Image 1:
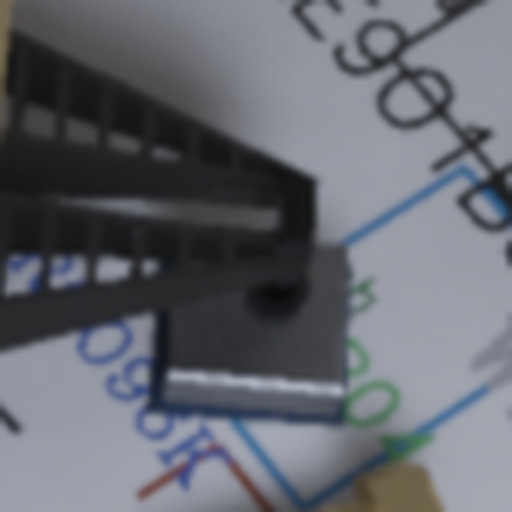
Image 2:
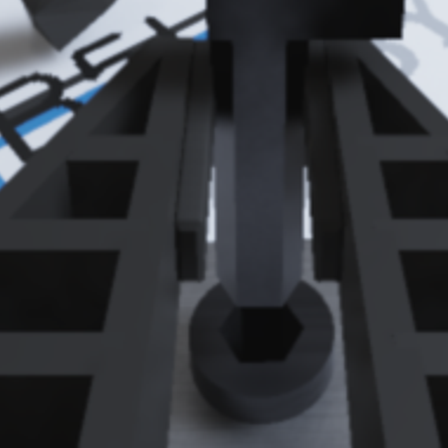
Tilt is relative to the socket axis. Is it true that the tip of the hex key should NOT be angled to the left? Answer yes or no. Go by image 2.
yes
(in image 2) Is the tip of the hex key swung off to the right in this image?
No.
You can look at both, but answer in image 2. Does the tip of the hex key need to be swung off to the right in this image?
Yes.
